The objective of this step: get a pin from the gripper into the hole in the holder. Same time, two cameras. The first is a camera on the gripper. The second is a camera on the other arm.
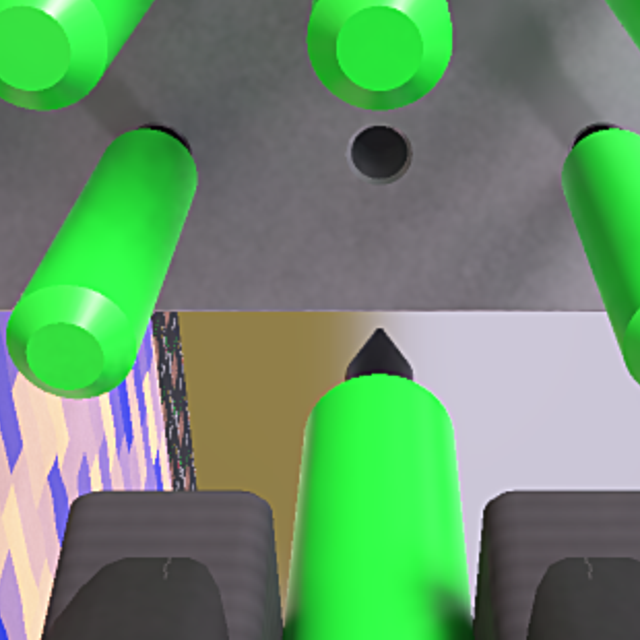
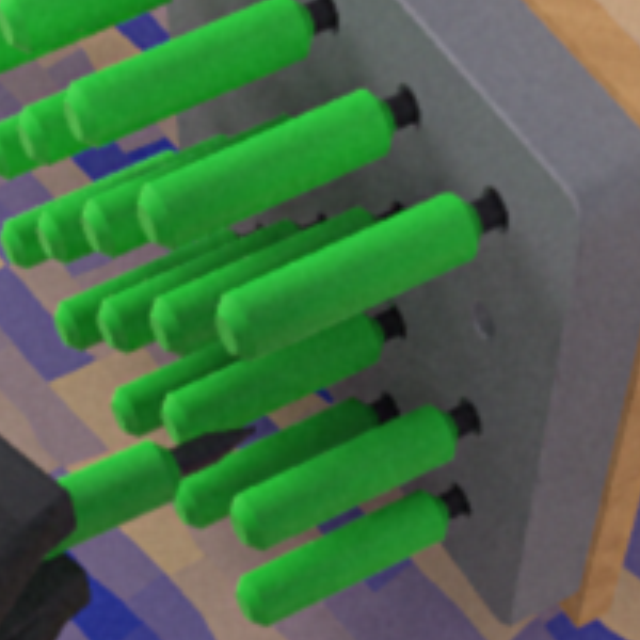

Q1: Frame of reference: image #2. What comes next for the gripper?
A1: It's lined up and straight, so push it straight in.
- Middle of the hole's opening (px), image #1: (379, 154)
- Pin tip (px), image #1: (379, 332)
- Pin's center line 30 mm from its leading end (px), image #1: (378, 585)
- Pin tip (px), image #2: (255, 428)
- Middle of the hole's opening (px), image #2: (482, 320)
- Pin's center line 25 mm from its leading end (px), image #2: (100, 497)
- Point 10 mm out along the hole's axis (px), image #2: (424, 348)
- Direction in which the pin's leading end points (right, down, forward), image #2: [0.89, -0.43, 0.17]
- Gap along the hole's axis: 39 mm
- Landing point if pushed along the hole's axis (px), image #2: (482, 320)
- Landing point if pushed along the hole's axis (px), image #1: (379, 154)
